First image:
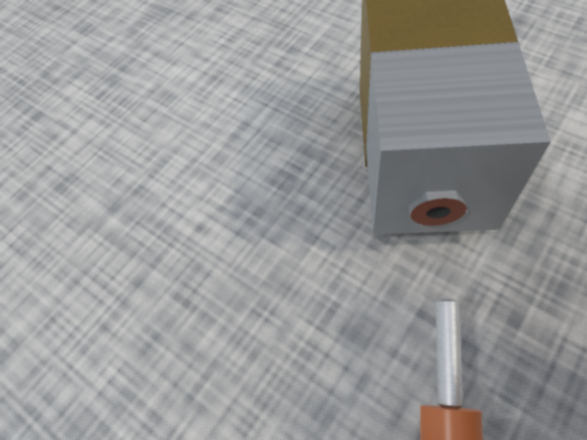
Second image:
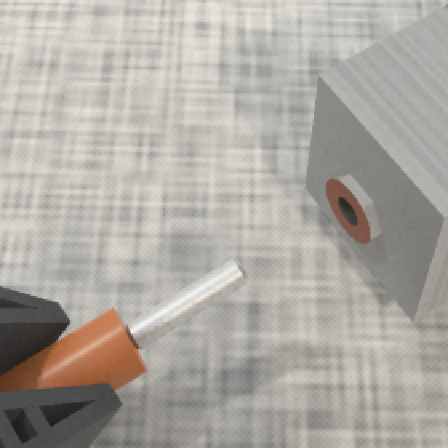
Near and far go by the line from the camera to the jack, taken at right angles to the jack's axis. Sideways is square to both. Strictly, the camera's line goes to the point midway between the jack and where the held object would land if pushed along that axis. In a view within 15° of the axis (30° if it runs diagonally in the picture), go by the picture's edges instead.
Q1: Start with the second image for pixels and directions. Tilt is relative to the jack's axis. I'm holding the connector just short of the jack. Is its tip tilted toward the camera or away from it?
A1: Toward the camera.
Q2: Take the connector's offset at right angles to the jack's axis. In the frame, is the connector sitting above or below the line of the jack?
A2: Above
